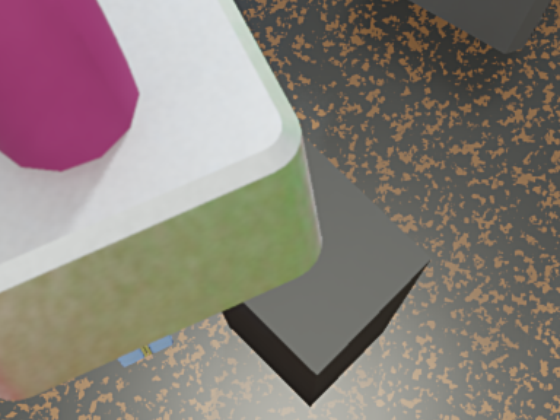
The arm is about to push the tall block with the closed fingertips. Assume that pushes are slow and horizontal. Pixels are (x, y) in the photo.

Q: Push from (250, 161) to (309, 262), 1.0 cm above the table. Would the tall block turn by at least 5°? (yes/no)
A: yes
